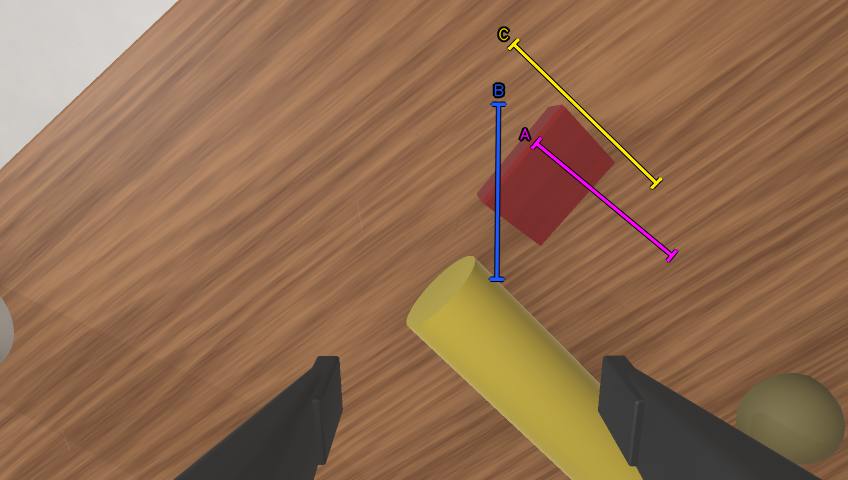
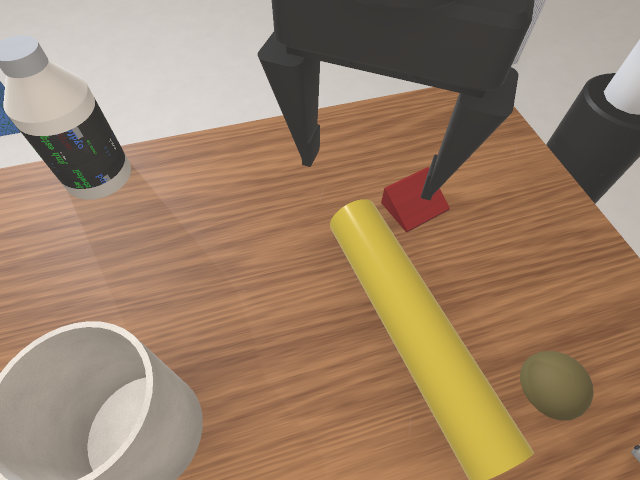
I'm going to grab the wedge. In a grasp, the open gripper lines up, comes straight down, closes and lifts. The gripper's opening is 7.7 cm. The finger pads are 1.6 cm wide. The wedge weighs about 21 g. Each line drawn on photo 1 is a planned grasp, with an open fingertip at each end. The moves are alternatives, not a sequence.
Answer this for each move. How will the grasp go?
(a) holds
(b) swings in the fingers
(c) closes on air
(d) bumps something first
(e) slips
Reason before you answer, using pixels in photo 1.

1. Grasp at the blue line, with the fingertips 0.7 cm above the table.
Open fingertips: (498, 104) and (496, 279)
Way in: a finger hits the plastic rod at (485, 320).
Answer: d

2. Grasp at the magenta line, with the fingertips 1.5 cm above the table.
Open fingertips: (536, 143) and (672, 255)
Way in: a finger hits the wedge at (521, 160).
Answer: d
